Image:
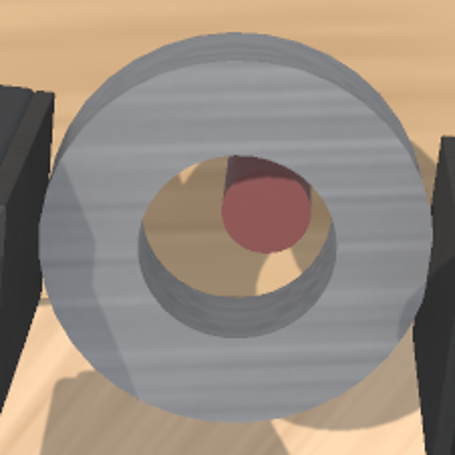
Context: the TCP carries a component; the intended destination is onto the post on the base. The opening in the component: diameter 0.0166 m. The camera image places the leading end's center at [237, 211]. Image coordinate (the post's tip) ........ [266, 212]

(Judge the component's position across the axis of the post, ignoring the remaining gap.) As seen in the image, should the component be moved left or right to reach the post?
Right

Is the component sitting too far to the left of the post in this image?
Yes
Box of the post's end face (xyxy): [221, 170, 310, 253]
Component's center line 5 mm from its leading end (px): [237, 233]

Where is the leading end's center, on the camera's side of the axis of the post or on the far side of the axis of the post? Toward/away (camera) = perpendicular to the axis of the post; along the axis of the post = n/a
Camera's side
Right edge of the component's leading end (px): [422, 225]
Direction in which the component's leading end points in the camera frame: [-0.07, -0.37, 0.93]

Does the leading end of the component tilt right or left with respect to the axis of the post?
Left
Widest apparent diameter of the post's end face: 90 px
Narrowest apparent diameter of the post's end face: 82 px
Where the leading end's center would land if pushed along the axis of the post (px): [238, 197]
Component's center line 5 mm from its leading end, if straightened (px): [234, 233]
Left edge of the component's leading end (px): [48, 197]
